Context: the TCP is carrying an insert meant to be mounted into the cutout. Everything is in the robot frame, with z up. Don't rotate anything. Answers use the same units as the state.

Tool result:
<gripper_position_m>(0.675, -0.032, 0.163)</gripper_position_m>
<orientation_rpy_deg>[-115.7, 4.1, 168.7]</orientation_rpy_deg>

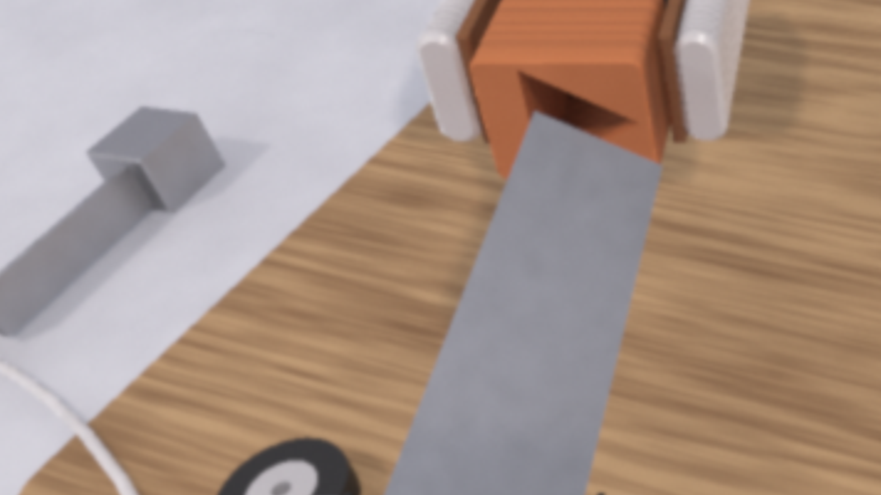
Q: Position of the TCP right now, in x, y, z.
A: (0.675, -0.032, 0.163)
